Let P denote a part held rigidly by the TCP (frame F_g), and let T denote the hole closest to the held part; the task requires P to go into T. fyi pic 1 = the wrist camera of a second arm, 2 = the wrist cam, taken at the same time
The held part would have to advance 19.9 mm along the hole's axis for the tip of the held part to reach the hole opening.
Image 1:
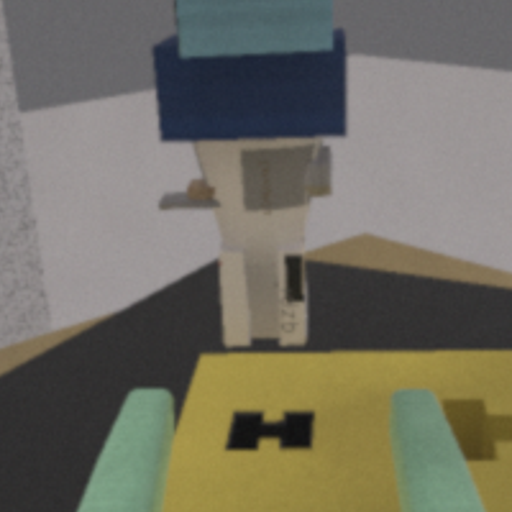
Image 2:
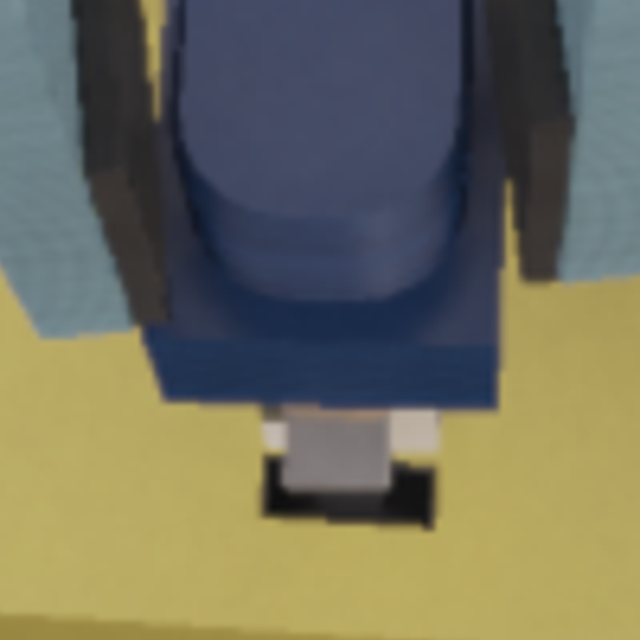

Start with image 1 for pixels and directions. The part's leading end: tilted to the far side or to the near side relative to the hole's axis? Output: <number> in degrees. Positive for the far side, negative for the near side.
-2.7
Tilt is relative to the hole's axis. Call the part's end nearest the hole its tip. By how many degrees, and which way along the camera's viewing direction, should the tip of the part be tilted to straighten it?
2.7° away from the camera
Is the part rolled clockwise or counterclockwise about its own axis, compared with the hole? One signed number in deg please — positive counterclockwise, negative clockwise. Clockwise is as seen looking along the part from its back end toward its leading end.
1.6
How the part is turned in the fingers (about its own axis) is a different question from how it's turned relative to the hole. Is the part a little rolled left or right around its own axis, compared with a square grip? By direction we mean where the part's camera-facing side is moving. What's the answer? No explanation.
Left
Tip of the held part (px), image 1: (267, 332)
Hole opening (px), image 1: (271, 429)
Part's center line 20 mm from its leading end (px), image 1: (262, 223)
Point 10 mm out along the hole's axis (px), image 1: (268, 381)
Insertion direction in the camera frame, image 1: [0.04, 0.88, 0.47]
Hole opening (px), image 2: (352, 439)
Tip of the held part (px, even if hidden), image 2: (356, 370)
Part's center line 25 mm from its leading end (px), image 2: (344, 265)
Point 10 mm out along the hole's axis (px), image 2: (354, 406)
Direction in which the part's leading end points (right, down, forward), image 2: [0.02, 0.33, 0.94]
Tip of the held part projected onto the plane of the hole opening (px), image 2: (352, 437)
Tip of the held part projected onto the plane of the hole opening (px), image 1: (271, 429)
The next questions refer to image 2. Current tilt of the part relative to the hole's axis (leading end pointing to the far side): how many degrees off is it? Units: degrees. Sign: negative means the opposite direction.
0.0
